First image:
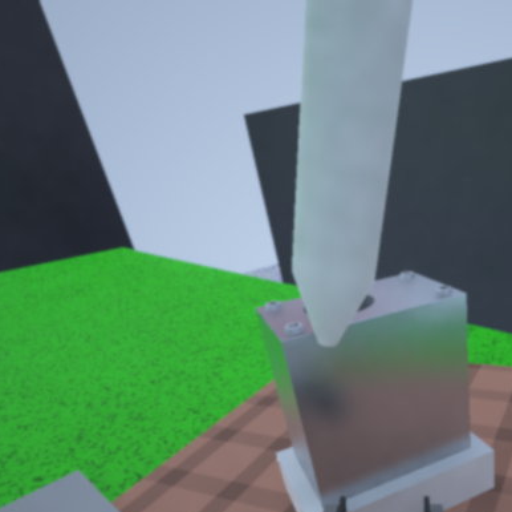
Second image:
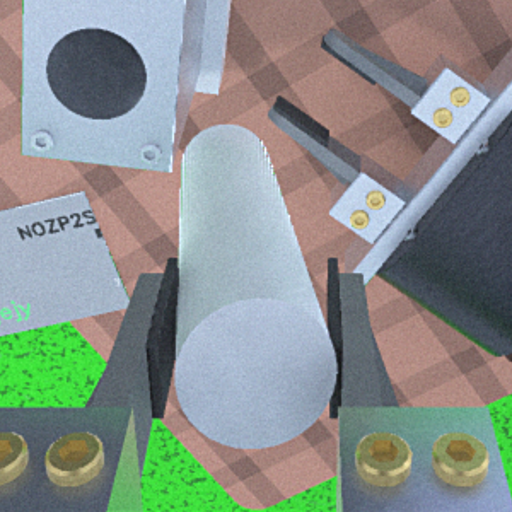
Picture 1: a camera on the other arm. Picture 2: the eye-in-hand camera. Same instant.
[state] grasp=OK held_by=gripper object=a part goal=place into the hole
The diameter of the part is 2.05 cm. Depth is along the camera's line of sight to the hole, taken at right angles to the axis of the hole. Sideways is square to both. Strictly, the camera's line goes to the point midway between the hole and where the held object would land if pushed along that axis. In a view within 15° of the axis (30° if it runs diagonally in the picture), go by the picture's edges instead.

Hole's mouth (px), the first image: [339, 304]
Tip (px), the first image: [327, 342]
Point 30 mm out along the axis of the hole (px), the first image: [322, 209]
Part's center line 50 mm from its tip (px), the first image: [347, 132]
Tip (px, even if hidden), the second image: [222, 146]
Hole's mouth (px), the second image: [96, 75]
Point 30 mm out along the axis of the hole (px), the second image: [65, 131]
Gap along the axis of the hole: 1 mm
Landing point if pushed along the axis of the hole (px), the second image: [223, 145]
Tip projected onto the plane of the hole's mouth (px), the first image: [328, 345]
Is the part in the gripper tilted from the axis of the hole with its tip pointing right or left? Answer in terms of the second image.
Left
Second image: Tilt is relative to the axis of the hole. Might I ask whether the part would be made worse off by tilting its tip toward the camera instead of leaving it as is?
No
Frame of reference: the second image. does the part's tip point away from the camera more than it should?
yes
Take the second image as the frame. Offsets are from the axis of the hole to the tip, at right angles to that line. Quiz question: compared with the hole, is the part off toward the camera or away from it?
Away from it
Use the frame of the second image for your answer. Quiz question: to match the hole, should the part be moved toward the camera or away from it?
Toward it
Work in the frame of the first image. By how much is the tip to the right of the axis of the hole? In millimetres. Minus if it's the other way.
-6
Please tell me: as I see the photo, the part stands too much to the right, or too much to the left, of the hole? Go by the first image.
Too much to the left
